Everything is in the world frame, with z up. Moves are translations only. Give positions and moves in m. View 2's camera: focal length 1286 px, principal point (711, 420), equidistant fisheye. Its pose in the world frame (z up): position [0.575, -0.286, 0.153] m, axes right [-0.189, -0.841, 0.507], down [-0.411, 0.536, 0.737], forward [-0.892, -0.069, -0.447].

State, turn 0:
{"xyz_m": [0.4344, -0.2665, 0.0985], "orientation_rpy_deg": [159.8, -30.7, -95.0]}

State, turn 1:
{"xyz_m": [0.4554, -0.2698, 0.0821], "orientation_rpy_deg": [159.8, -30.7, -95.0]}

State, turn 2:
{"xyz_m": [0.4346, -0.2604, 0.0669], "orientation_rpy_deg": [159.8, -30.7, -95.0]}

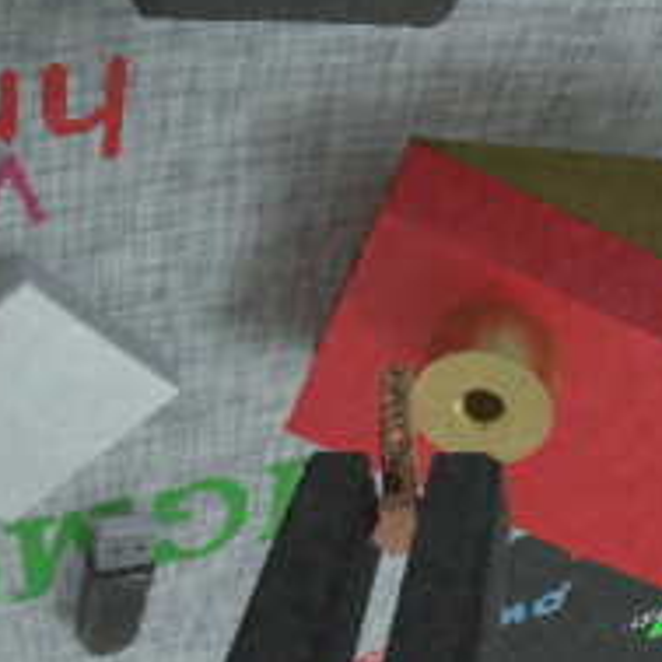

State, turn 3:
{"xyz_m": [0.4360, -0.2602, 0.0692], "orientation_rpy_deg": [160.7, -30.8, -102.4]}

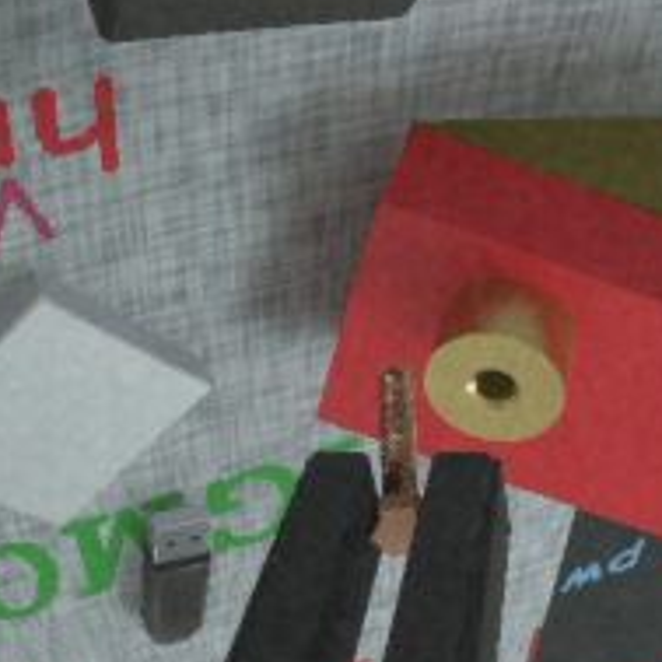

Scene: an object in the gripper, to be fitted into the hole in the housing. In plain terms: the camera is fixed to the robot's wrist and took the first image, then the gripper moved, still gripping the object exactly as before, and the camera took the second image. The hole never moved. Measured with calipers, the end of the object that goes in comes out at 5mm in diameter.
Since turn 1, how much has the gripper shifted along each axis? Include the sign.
[-0.0194, 0.0096, -0.0129]

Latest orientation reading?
[160.7, -30.8, -102.4]

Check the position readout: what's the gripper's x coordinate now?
0.4360 m
